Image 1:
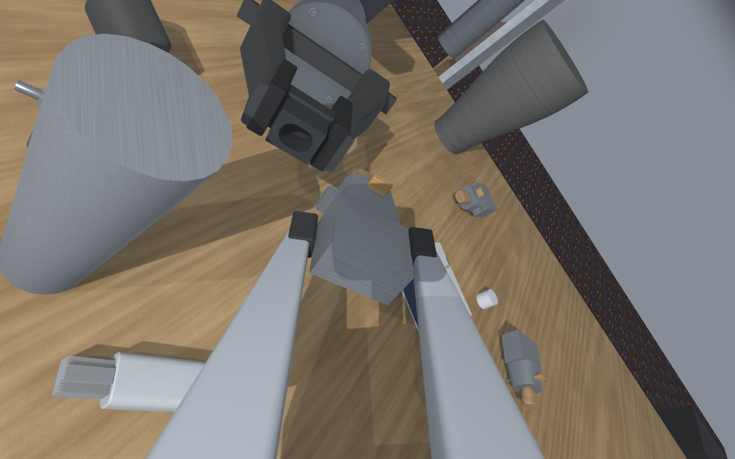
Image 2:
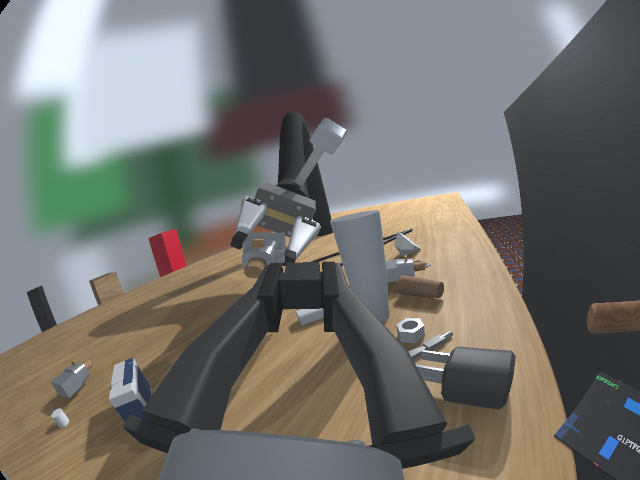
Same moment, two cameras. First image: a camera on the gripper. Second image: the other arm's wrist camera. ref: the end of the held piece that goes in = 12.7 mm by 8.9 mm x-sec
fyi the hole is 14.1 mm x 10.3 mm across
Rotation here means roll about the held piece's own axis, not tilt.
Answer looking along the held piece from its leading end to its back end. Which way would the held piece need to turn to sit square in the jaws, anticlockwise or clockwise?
Clockwise
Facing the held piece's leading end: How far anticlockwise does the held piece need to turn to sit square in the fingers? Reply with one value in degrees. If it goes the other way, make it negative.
-21
